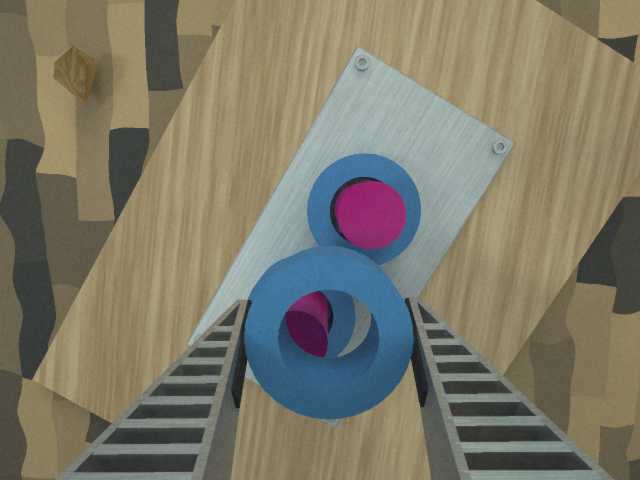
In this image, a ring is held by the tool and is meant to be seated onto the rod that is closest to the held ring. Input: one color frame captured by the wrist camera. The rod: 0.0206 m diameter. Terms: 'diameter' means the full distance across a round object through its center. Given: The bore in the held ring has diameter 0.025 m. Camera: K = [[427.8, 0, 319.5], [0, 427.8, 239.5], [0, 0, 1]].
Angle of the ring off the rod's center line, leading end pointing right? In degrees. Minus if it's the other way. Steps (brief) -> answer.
Leading end at (328, 316)
10 mm back along its center line: (328, 327)
If it were straight, that would be at (328, 327)
The difference has a component of 0.0 px left
At about 3.74 px/mm, that's 0.0 / 3.74 = 0.0 mm
Its rear end leans asin(0.0 / 10) = 0° that way
Final answer: 0

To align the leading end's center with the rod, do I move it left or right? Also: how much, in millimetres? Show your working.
Leading end at (328, 316), rod at (294, 342)
Gap along the axis ≈ 8.0 mm
Pushed straight on, it lands at (328, 309)
Its miss has a component of 29.4 px right
Scale that way ≈ 3.22 px/mm
Offset = 29.4 / 3.22 = 9.1 mm
Final answer: 9.1 mm left

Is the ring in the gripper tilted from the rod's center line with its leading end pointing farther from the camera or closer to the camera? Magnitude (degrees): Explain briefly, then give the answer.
If it were straight, the ring would be seen about 17° from end-on
It's seen about 17° from end-on
Its rear end leans 17 - 17 = 0°
Final answer: 0°

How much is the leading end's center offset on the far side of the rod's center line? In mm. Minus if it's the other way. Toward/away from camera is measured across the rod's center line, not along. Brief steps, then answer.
Leading end at (328, 316), rod at (294, 342)
Gap along the axis ≈ 8.0 mm
Pushed straight on, it lands at (328, 309)
Its miss has a component of 36.8 px closer to the camera
Scale that way ≈ 3.12 px/mm
Offset = 36.8 / 3.12 = 11.8 mm
Final answer: -11.8

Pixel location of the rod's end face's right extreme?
(327, 346)

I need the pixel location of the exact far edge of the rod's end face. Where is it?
(291, 373)

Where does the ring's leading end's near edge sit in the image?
(336, 246)

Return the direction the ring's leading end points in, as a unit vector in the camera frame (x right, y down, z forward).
[0.02, -0.11, 0.99]
